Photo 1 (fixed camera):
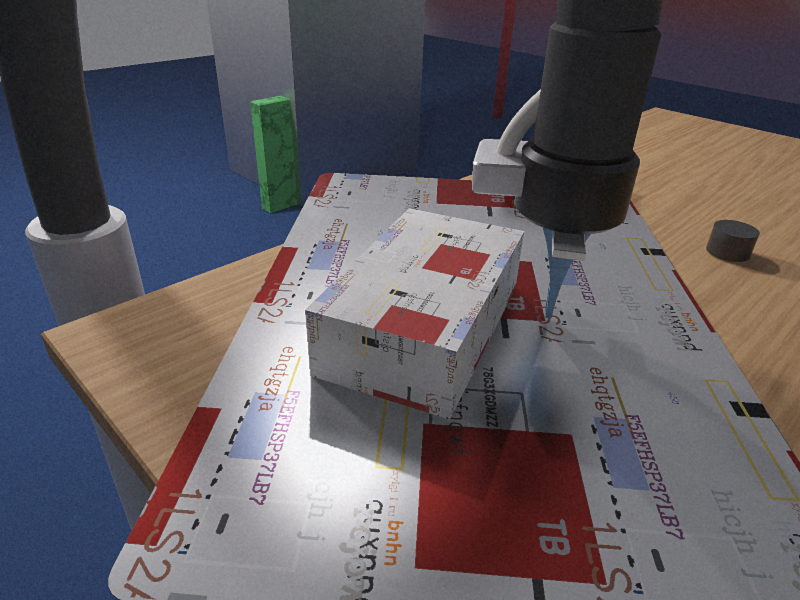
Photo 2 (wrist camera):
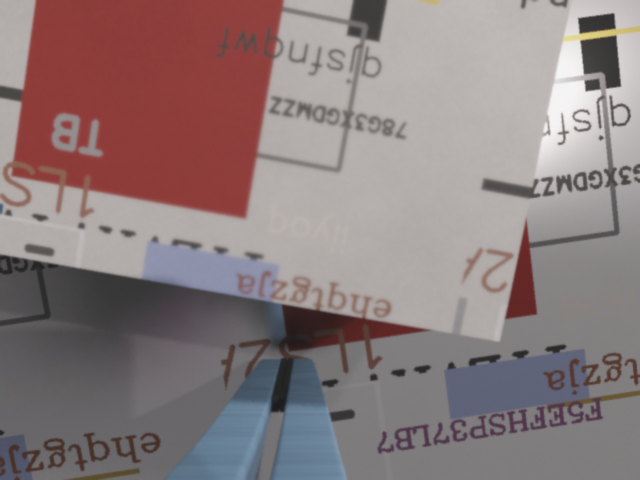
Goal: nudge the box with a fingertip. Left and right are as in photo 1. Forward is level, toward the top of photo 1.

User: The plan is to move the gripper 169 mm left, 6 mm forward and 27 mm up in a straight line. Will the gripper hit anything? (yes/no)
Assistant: yes
